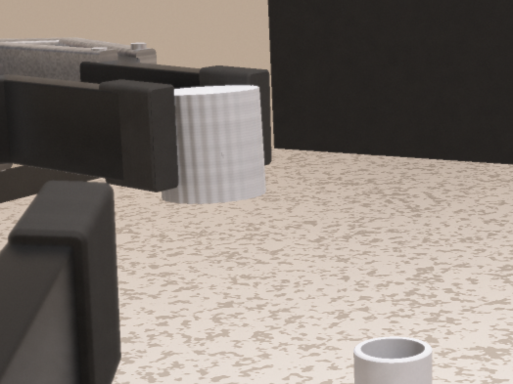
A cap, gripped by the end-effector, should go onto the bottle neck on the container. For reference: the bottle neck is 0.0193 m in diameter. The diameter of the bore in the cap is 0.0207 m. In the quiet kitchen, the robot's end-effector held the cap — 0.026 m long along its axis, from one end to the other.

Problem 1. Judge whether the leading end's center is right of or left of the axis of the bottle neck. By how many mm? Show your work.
Leading end at [214, 194], bottle neck at [392, 348]
Gap along the axis ≈ 37.3 mm
Pushed straight on, it lands at [222, 338]
Its miss has a component of 169.8 px left
Scale that way ≈ 4.0 px/mm
Offset = 169.8 / 4.0 = 42.4 mm
=> left, 42.4 mm
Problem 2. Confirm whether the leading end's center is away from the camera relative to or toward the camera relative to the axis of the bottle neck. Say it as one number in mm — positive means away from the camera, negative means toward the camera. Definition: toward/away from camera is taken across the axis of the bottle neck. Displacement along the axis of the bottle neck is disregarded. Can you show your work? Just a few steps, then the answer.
Leading end at [214, 194], bottle neck at [392, 348]
Gap along the axis ≈ 37.3 mm
Pushed straight on, it lands at [222, 338]
Its miss has a component of 15.6 px away from the camera
Scale that way ≈ 1.25 px/mm
Offset = 15.6 / 1.25 = 12.5 mm
=> +12.5
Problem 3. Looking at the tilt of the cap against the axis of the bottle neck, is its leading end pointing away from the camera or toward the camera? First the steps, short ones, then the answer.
Leading end at [214, 194]
20 mm back along its center line: [207, 113]
If it were straight, that would be at [209, 113]
The difference has a component of 0.4 px away from the camera
At about 0.6 px/mm, that's 0.4 / 0.6 = 0.7 mm
Its tail end leans asin(0.7 / 20) = 2° that way, so its leading end points toward the camera
=> toward
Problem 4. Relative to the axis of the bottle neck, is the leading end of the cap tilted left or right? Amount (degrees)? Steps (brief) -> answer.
Leading end at [214, 194]
20 mm back along its center line: [207, 113]
If it were straight, that would be at [209, 113]
The difference has a component of 1.9 px left
At about 4.15 px/mm, that's 1.9 / 4.15 = 0.5 mm
Its tail end leans asin(0.5 / 20) = 1° that way, so its leading end points right
=> right, 1°
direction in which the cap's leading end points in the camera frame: [0.05, 0.97, 0.25]
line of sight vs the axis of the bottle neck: 71°
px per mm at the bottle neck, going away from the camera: 1.3
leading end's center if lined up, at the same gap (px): [390, 199]
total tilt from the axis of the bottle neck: 2°
